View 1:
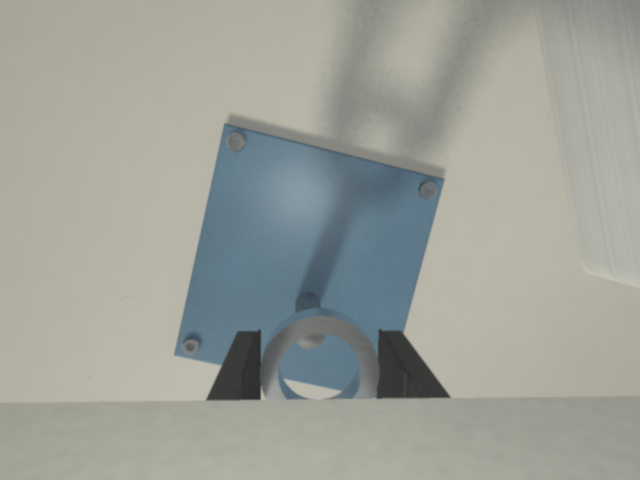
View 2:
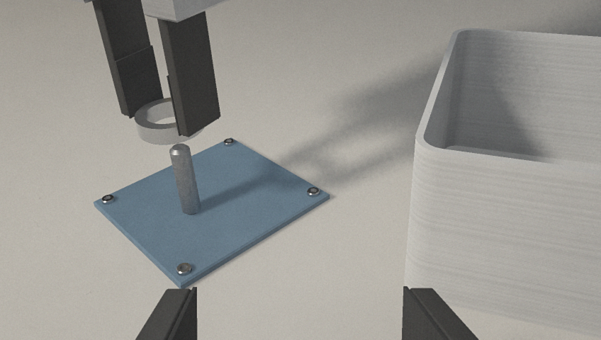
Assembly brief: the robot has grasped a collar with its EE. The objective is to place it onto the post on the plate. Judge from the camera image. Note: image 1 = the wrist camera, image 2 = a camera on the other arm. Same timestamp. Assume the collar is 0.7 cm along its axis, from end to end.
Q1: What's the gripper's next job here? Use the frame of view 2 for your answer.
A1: It's lined up and straight, so guide it straight on.
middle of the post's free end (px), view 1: [309, 335]
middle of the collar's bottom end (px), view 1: [318, 362]
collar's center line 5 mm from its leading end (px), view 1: [319, 370]
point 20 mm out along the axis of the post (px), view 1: [311, 364]
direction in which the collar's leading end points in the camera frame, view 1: [-0.05, -0.11, 0.99]
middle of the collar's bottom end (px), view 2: [172, 127]
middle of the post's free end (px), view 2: [178, 146]
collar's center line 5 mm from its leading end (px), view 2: [170, 117]
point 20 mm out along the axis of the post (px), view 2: [170, 104]
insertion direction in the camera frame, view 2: [0.05, 0.83, 0.56]
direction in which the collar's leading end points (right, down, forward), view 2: [0.05, 0.83, 0.56]
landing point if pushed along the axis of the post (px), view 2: [177, 151]
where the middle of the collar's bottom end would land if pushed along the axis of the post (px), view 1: [316, 345]
